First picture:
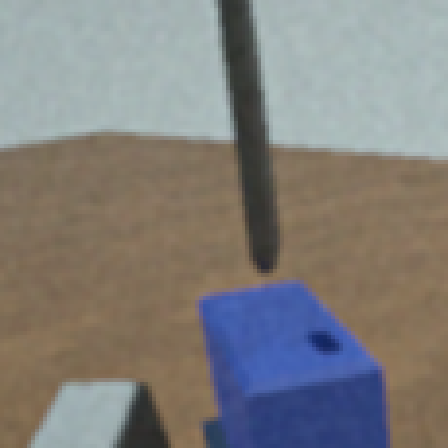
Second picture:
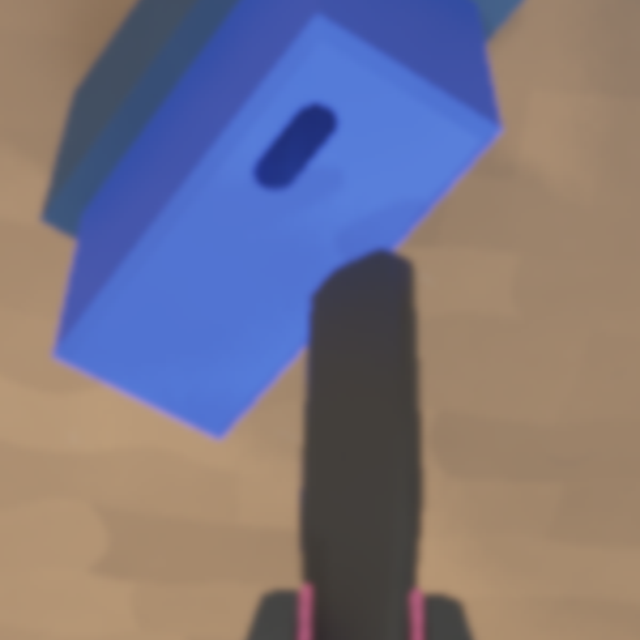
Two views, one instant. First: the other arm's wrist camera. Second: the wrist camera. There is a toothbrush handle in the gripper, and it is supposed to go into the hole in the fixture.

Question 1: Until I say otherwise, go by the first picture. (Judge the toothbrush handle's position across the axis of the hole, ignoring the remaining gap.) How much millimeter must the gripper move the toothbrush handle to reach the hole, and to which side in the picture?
9.4 mm to the right
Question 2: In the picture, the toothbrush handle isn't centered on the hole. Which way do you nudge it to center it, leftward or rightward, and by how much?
Rightward, 9.4 mm
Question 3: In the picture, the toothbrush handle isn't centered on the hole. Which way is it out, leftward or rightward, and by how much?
Leftward, 9.4 mm
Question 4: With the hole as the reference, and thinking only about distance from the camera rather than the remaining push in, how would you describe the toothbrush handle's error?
Closer to the camera than the target
